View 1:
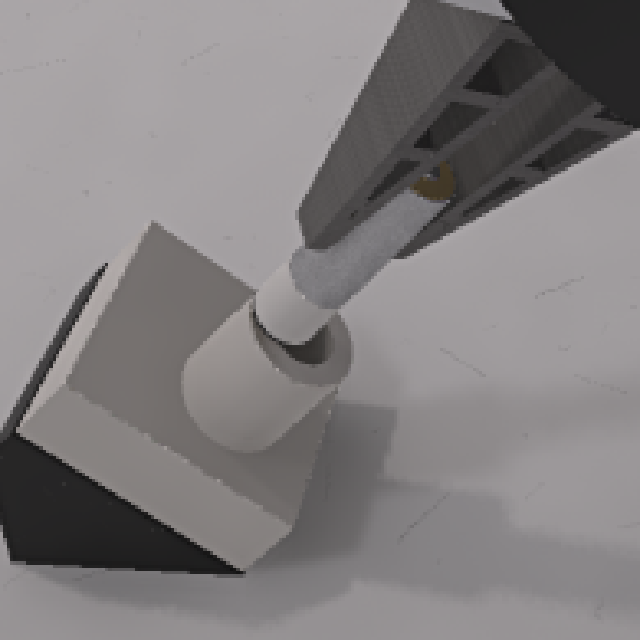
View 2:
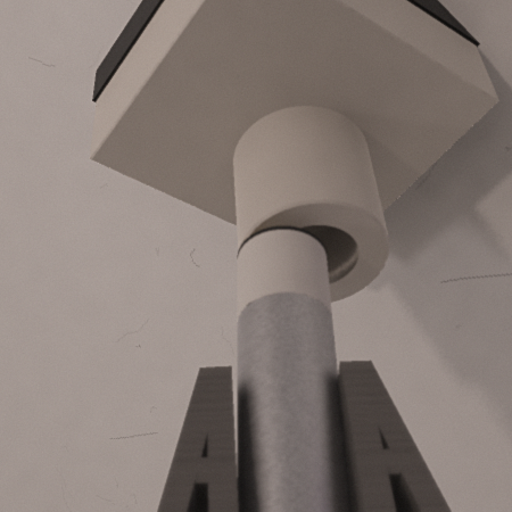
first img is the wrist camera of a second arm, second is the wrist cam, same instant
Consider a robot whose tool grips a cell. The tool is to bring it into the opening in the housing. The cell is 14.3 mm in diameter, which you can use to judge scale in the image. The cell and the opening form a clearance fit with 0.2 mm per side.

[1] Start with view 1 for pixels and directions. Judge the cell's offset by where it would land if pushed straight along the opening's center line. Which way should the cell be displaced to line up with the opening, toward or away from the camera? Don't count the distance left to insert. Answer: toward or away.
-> away

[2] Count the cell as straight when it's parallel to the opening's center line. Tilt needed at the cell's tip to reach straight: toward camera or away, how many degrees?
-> Toward, 2.0°

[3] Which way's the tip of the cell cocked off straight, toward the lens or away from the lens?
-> Away

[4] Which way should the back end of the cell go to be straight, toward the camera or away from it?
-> Away from the camera, by 2.0°.

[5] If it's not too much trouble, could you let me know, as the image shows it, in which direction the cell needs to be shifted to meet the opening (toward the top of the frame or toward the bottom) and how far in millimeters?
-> Toward the bottom of the frame, 5 mm

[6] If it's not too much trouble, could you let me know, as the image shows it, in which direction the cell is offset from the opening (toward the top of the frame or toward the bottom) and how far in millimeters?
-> Toward the top of the frame, 5 mm
